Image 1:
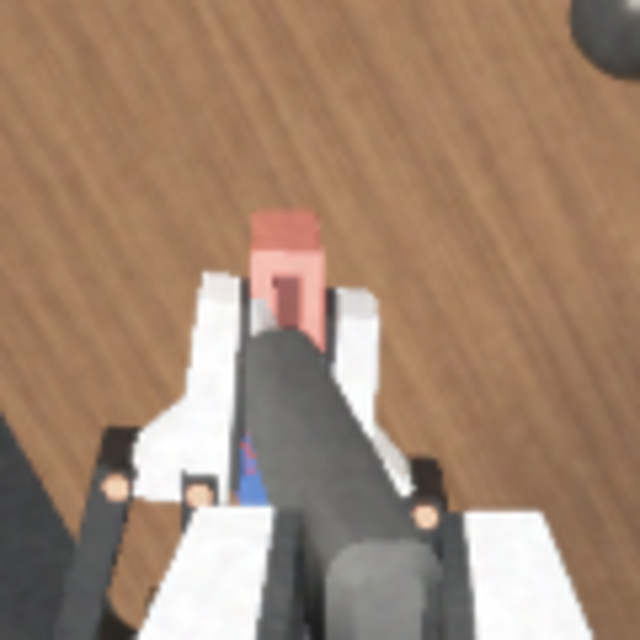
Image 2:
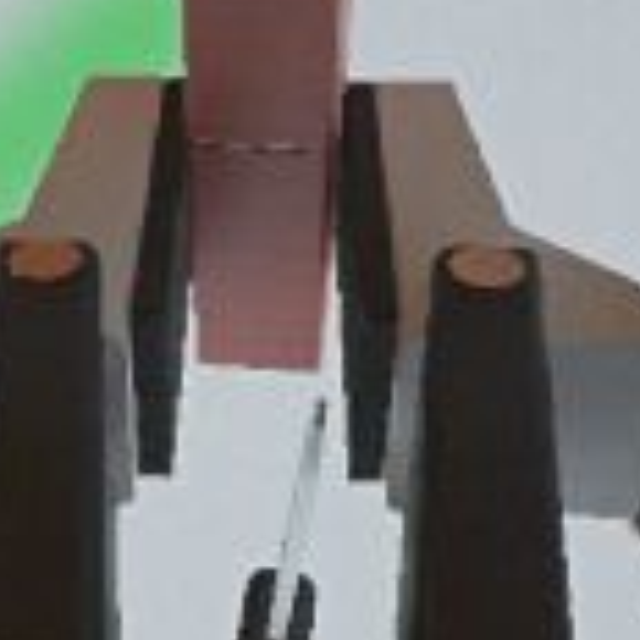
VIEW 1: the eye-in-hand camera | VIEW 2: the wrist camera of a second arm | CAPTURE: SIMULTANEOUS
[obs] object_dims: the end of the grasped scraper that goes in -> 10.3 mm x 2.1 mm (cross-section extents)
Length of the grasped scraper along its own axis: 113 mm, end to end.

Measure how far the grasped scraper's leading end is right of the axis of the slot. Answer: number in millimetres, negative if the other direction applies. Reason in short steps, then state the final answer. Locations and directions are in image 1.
Tip at (253, 323), slot at (287, 317)
Gap along the axis ≈ 17.8 mm
Pushed straight in, it lands at (254, 295)
Its miss has a component of 32.2 px left
Scale that way ≈ 6.14 px/mm
Offset = 32.2 / 6.14 = 5.2 mm
=> -5.2
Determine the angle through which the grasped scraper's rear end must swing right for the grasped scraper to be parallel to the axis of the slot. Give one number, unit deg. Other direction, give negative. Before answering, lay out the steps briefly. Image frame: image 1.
Tip at (253, 323)
50 mm back along its center line: (292, 417)
If it were straight, that would be at (246, 427)
The difference has a component of 46.2 px right
At about 8.42 px/mm, that's 46.2 / 8.42 = 5.5 mm
Its rear end leans asin(5.5 / 50) = 6° that way, so its tip points left
=> -6
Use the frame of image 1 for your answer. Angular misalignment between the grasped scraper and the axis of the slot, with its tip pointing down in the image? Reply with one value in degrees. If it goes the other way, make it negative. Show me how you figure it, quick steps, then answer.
Tip at (253, 323)
50 mm back along its center line: (292, 417)
If it were straight, that would be at (246, 427)
The difference has a component of 8.3 px up in the image
At about 8.51 px/mm, that's 8.3 / 8.51 = 1.0 mm
Its rear end leans asin(1.0 / 50) = 1° that way, so its tip points down in the image
=> +1
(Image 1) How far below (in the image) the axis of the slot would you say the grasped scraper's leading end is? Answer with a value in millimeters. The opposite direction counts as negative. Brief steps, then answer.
Tip at (253, 323), slot at (287, 317)
Gap along the axis ≈ 17.8 mm
Pushed straight in, it lands at (254, 295)
Its miss has a component of 22.1 px up in the image
Scale that way ≈ 6.54 px/mm
Offset = 22.1 / 6.54 = 3.4 mm
=> -3.4
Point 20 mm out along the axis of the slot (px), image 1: (288, 349)
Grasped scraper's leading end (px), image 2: (321, 411)
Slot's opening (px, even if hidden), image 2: (270, 298)
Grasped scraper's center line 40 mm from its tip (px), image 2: (276, 621)
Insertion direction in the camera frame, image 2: [-0.02, -0.68, -0.73]
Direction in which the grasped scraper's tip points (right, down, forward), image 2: [0.09, -0.65, -0.75]
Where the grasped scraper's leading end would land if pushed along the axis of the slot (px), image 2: (328, 281)
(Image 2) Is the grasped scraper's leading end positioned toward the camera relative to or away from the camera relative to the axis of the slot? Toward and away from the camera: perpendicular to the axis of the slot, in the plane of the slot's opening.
Away
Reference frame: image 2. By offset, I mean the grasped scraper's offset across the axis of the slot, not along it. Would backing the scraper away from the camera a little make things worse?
Yes
